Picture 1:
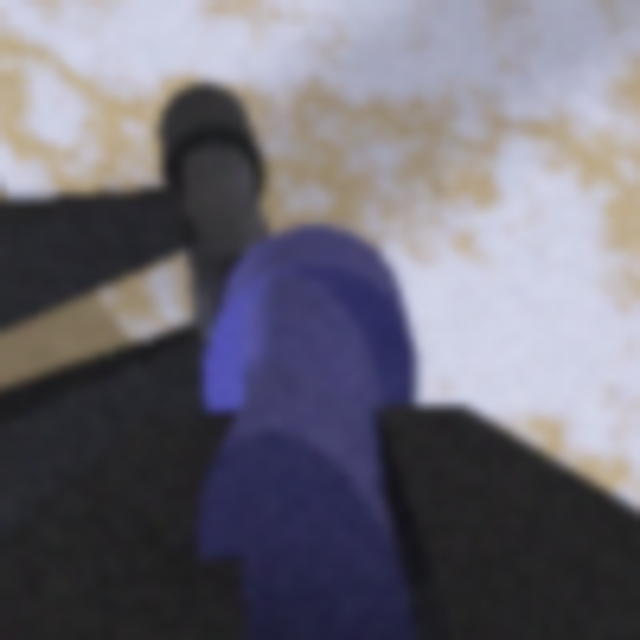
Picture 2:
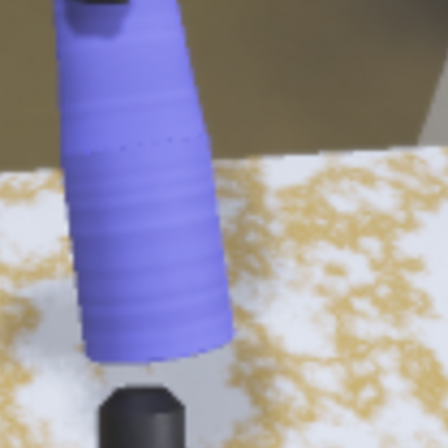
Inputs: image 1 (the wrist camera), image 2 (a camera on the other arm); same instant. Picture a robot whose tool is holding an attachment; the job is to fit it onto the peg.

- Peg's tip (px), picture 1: (242, 307)
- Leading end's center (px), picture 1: (314, 317)
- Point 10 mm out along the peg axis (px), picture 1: (249, 338)
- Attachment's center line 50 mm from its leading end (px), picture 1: (310, 475)
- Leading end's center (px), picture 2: (160, 346)
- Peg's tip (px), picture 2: (140, 389)
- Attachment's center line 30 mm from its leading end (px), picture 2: (126, 85)
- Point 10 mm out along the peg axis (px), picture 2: (139, 294)
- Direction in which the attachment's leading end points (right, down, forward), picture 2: [0.13, 0.99, -0.06]
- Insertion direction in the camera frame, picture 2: [0.02, 0.99, -0.13]
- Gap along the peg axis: 4 mm
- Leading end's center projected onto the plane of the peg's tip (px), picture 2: (160, 380)
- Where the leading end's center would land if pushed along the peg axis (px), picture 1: (310, 306)
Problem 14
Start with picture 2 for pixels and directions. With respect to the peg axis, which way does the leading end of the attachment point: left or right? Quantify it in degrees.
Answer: Right, 6°
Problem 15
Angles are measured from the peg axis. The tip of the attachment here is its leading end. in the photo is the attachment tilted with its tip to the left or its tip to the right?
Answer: right
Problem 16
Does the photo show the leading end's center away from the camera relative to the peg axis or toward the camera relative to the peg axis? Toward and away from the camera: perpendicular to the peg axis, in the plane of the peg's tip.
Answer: Away
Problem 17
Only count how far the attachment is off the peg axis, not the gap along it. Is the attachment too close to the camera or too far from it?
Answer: Too far
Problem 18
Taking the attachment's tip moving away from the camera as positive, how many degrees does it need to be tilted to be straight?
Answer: -4°
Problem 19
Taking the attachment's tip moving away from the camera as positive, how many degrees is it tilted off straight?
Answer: 4°
